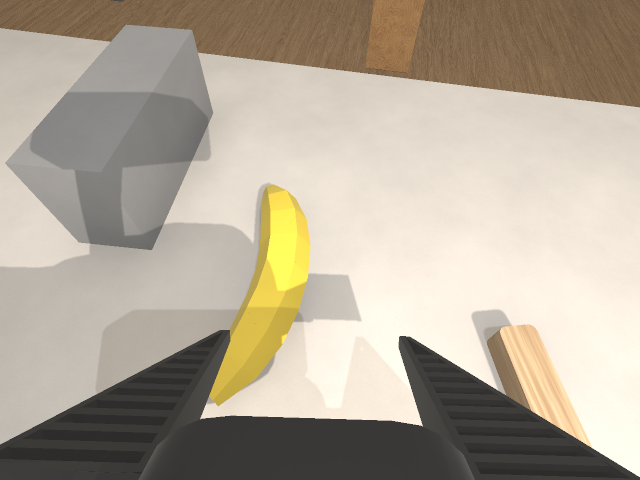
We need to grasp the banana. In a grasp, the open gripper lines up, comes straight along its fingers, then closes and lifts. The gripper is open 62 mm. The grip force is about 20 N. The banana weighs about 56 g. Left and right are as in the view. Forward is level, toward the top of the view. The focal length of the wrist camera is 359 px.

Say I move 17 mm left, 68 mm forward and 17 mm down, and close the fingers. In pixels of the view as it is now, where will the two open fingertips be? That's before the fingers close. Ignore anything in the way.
[221, 217] and [342, 221]

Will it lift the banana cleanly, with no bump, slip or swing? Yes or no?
No

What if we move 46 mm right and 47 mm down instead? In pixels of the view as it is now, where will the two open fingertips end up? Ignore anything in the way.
[344, 371] and [473, 375]

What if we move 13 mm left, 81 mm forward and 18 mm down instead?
[234, 200] and [349, 204]

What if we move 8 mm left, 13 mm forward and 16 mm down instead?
[222, 317] and [369, 322]
